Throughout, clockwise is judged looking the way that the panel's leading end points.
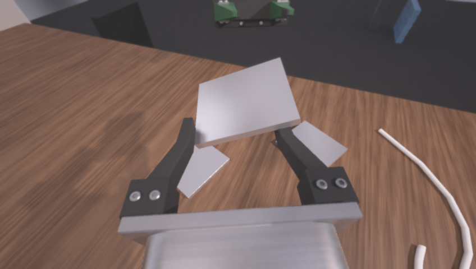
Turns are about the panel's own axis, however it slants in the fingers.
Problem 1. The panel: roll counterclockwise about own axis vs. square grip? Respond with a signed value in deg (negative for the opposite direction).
17
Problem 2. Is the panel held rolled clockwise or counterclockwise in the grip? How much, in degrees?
Counterclockwise, 17°
